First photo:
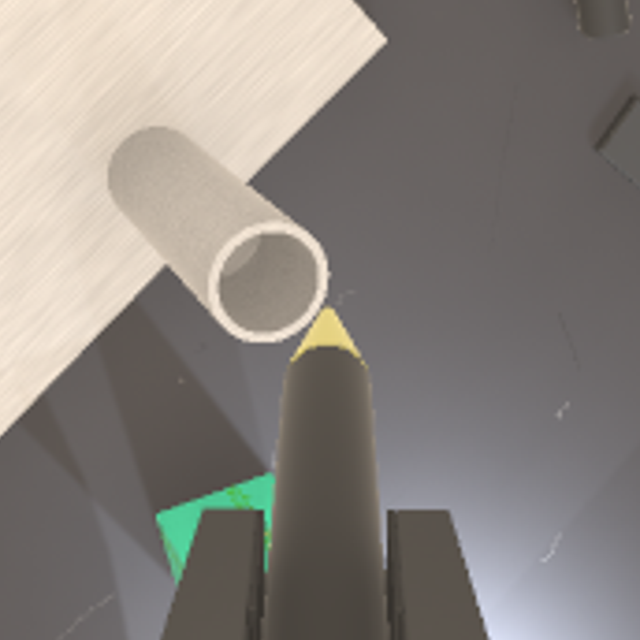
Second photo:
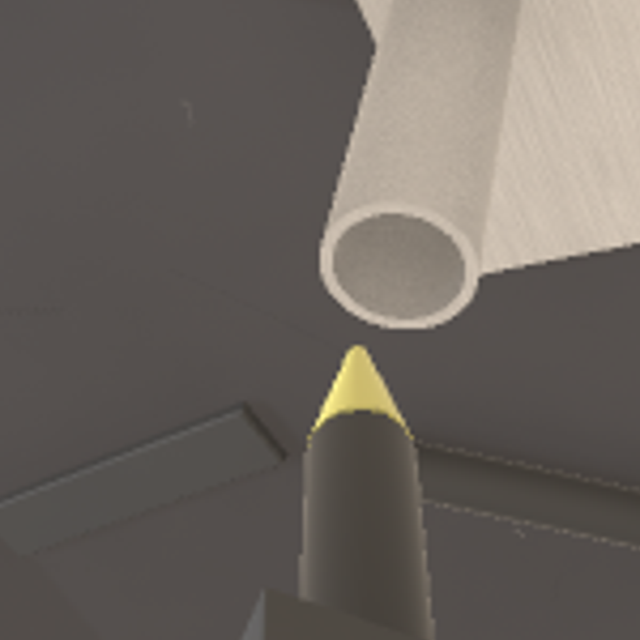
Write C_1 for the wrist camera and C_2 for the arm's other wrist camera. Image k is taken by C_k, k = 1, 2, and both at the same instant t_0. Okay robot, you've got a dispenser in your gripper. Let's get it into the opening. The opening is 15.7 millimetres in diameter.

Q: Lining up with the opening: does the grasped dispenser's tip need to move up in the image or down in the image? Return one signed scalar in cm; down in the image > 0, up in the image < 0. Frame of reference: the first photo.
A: -0.2

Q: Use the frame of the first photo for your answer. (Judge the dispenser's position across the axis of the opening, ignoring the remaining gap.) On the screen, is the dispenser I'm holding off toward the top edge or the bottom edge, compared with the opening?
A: bottom

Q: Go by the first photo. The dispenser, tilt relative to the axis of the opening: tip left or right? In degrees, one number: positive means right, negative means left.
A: 21

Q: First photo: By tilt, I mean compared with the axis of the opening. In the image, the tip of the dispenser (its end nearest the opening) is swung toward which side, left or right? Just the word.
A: right
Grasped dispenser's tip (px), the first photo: (327, 314)
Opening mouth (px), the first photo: (269, 283)
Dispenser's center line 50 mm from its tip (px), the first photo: (326, 459)
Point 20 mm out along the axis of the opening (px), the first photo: (316, 328)
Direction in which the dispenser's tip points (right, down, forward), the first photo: [-0.02, -0.32, 0.95]
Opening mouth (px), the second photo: (398, 267)
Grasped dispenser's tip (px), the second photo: (357, 355)
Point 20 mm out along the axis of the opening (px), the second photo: (374, 378)
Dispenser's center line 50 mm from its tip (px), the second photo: (364, 566)
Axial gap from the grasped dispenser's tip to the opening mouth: 1.2 cm
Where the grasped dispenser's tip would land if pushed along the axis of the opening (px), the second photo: (372, 291)
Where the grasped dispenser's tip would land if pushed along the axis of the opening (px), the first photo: (299, 289)
